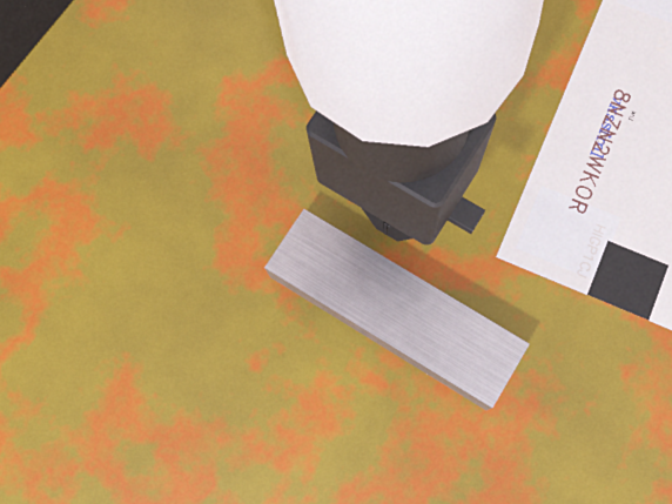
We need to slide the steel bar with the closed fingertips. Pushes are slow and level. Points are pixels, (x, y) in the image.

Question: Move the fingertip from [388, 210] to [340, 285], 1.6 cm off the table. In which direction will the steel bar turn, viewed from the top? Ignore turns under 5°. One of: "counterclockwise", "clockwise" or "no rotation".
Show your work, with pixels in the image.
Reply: In the image, it goes mostly down.
The center of mass is at [394, 309].
The push's line passes left of the center of mass.
Pushing down, left of the center of mass, turns it counterclockwise.
Answer: counterclockwise
